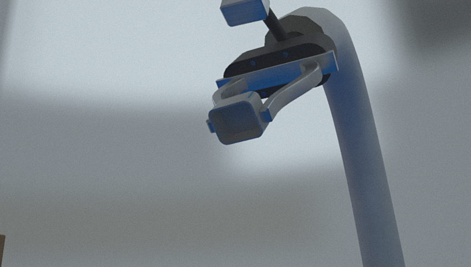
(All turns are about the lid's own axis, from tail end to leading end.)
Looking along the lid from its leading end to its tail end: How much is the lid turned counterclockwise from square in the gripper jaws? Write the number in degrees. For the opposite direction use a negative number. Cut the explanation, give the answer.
4

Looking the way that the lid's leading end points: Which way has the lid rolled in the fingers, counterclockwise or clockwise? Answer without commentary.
Clockwise
